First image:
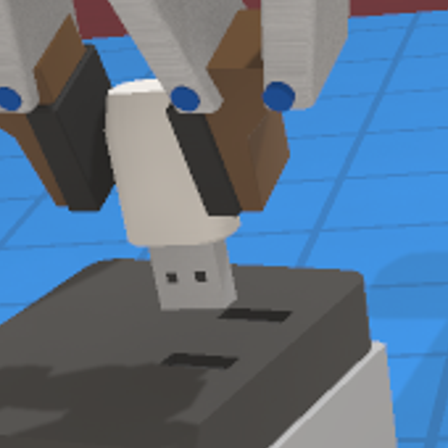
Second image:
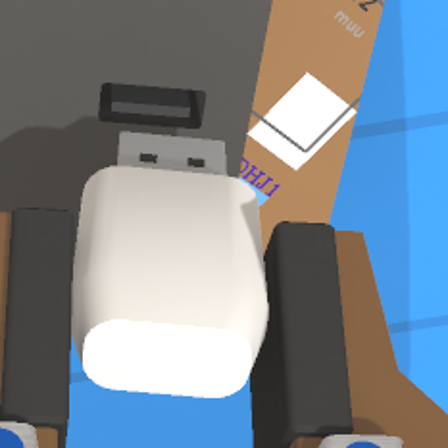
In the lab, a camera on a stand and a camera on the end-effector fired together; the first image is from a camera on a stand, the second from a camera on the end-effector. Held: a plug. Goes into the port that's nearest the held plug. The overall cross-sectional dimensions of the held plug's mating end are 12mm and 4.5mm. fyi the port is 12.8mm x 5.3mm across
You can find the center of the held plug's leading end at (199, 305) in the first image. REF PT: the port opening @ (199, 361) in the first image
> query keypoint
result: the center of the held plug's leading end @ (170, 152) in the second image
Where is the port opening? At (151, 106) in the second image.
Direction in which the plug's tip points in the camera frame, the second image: [0.02, -0.61, 0.79]
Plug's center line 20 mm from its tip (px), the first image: (175, 188)
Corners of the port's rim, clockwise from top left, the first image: (158, 364), (173, 352), (240, 357), (226, 370)
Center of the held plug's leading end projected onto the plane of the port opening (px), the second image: (165, 109)
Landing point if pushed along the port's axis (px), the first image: (207, 362)
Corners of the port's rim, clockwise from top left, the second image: (101, 82), (207, 91), (200, 129), (97, 121)
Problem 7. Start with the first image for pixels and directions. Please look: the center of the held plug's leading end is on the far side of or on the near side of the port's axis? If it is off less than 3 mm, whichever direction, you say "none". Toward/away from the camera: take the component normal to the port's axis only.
none
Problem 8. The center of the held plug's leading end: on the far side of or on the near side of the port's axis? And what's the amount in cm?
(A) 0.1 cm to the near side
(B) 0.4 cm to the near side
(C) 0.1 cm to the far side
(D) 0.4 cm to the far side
A
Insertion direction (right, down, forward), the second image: [-0.05, -0.62, 0.79]
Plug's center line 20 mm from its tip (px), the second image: (168, 251)
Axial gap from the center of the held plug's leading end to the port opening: 1.0 cm
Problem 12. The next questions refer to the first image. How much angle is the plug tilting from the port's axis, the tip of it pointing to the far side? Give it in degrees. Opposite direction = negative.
-2
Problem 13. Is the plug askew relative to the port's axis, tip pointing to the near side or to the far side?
Near side
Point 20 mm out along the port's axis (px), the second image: (161, 194)
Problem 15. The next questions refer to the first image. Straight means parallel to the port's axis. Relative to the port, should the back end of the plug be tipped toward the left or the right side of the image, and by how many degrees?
Toward the right side, 4 degrees
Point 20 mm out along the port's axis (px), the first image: (183, 247)
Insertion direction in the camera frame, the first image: [0.13, 0.94, 0.30]
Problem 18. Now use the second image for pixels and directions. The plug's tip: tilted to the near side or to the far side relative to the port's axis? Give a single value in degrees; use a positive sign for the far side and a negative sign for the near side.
1
